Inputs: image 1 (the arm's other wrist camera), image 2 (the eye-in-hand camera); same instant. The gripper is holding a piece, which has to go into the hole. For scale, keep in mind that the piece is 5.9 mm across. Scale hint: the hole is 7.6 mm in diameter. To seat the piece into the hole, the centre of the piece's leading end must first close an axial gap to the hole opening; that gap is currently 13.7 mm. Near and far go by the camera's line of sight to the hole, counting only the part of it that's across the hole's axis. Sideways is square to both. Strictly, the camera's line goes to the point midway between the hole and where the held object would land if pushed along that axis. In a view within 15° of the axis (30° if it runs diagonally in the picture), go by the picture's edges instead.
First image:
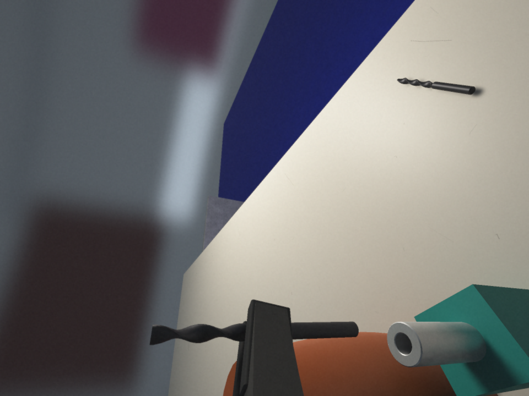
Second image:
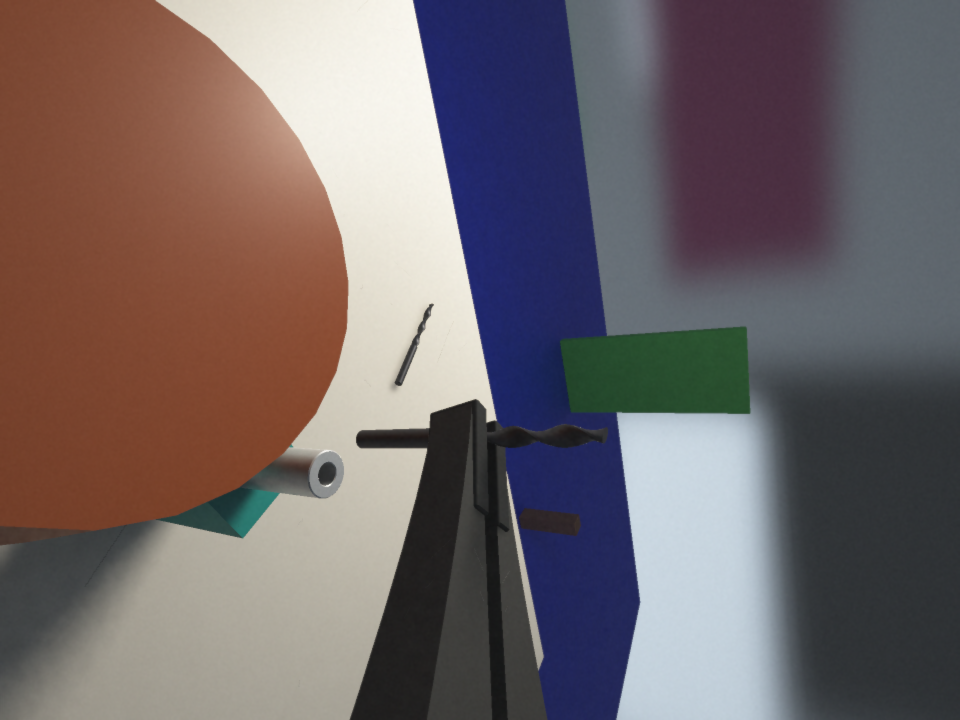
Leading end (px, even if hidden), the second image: [361, 439]
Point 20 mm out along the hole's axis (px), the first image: [364, 345]
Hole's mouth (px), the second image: [327, 474]
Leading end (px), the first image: [354, 329]
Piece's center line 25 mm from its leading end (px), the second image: [422, 438]
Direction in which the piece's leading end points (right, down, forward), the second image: [-0.86, 0.10, 0.50]
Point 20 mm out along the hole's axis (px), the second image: [373, 478]
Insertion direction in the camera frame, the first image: [0.91, 0.18, 0.37]
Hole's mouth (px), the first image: [402, 343]

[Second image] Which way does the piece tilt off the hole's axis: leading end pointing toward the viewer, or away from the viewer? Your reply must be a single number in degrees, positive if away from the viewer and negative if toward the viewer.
+2

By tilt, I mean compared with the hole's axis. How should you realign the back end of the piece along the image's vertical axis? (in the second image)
Tilt it down

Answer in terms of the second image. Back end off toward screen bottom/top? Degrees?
Toward screen top, 3°
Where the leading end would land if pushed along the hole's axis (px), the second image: [330, 437]
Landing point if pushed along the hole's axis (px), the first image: [379, 329]

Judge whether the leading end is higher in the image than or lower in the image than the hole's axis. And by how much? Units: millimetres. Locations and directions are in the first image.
6 mm higher
